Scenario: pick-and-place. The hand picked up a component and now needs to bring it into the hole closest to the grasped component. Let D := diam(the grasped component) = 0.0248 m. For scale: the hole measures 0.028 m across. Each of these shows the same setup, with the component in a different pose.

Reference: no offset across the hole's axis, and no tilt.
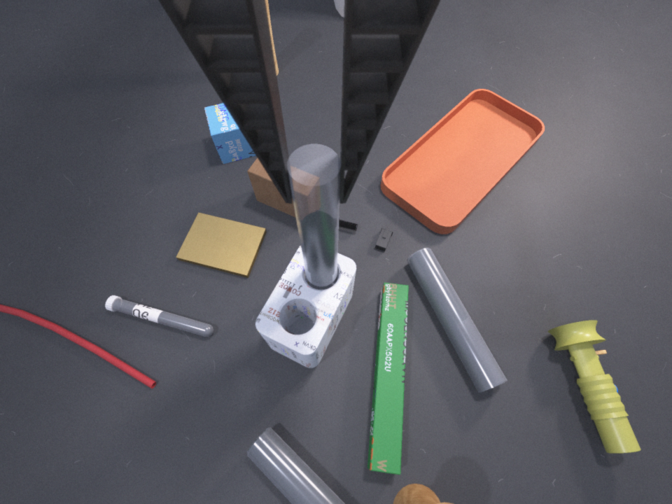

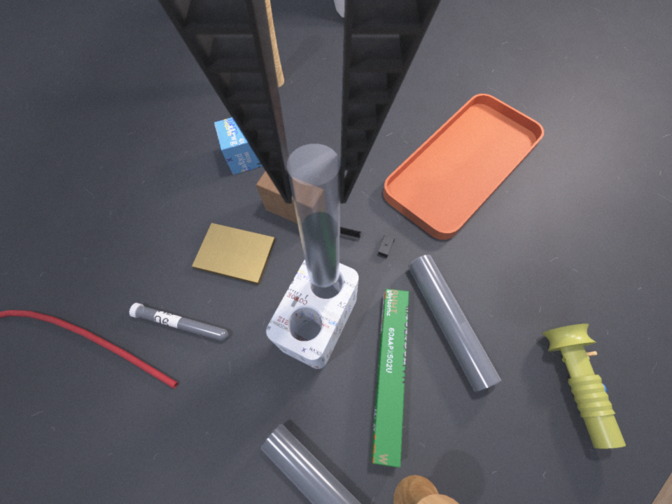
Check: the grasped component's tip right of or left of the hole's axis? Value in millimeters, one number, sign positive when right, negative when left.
-0.9
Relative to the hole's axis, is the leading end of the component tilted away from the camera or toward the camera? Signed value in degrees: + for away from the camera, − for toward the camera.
-2
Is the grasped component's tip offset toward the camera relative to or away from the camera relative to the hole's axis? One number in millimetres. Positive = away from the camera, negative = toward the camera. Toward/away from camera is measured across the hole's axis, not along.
-0.8
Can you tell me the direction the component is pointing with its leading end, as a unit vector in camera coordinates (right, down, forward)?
[0.01, 0.44, 0.90]

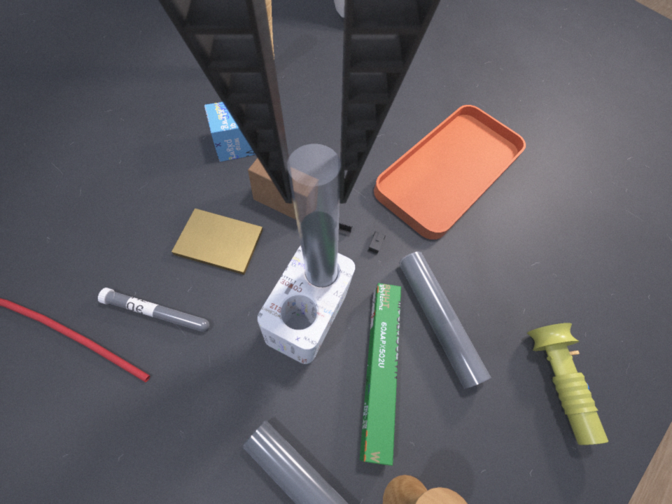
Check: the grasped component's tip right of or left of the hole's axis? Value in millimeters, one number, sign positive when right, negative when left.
-0.1
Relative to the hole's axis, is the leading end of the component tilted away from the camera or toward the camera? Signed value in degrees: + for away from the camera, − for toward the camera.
+1
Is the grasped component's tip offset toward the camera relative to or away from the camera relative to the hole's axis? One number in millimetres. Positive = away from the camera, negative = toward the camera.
-5.5
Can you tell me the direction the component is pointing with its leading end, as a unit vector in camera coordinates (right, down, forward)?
[0.00, 0.43, 0.90]

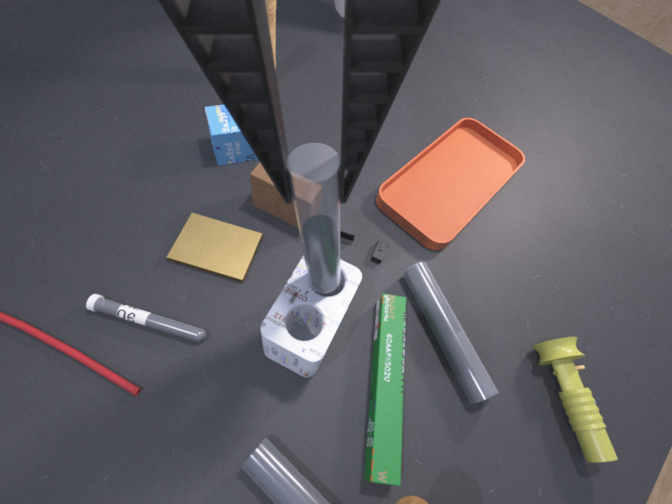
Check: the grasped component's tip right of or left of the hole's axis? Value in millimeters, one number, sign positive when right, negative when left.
-2.5
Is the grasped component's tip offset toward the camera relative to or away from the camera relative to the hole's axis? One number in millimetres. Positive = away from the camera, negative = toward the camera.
-1.5
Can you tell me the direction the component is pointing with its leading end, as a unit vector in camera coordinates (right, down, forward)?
[0.02, 0.49, 0.87]

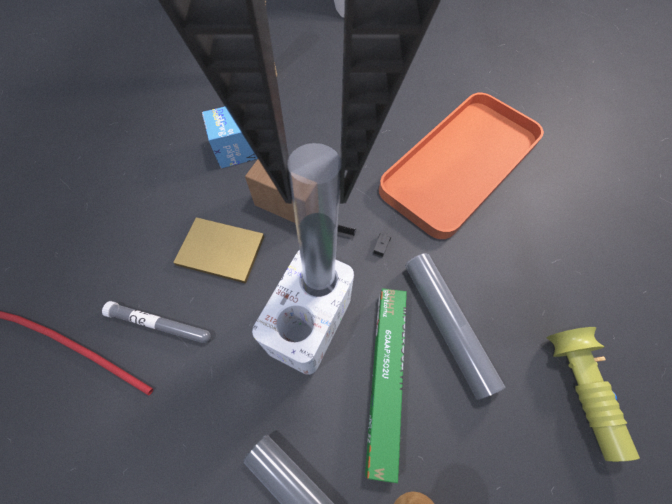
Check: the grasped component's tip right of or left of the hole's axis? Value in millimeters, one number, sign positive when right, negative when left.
+0.3
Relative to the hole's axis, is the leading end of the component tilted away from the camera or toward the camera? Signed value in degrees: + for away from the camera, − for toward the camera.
-1
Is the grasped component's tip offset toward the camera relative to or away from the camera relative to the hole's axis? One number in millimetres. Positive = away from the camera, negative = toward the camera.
+2.5
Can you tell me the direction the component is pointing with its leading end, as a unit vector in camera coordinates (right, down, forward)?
[-0.02, 0.46, 0.89]

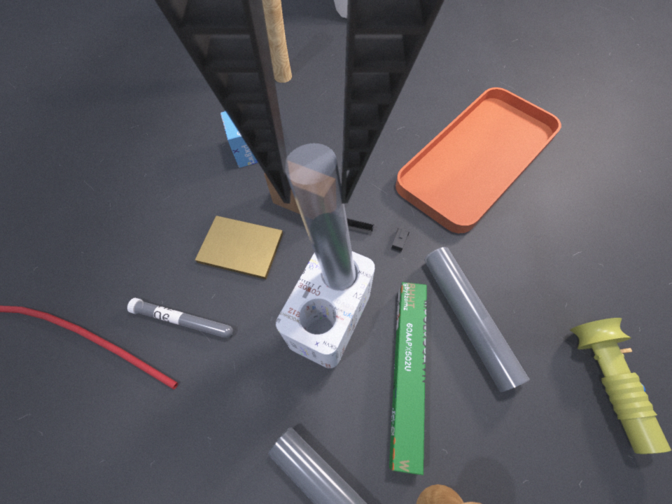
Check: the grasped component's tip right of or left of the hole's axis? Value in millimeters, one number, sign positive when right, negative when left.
-0.4
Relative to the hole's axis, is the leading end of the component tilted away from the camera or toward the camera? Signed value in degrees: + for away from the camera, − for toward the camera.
-1
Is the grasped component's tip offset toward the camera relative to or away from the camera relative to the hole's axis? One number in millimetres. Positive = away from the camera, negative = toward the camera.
-3.7
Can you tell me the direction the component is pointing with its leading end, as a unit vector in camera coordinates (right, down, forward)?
[0.12, 0.46, 0.88]

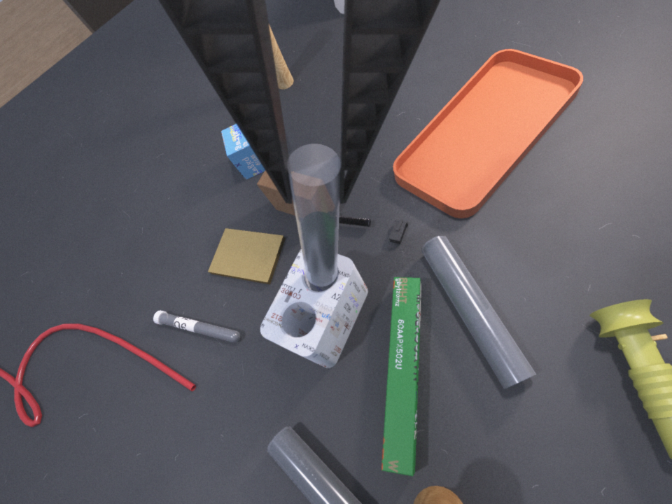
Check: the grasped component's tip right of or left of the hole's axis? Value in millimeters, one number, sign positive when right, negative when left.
+2.5
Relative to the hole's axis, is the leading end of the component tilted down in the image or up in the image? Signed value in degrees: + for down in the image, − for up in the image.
+1
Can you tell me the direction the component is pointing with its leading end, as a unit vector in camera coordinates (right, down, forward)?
[0.00, 0.43, 0.90]

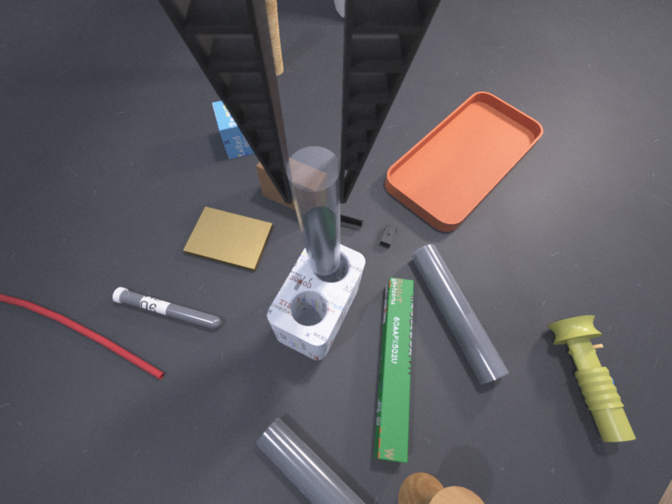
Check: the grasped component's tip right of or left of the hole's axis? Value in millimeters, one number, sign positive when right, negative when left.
-5.5
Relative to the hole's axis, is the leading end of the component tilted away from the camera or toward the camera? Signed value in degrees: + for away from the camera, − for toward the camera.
+6
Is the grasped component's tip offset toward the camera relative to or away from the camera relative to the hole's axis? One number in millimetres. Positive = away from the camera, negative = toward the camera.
+2.2
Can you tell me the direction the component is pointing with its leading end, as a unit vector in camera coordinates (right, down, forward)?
[0.02, 0.35, 0.94]
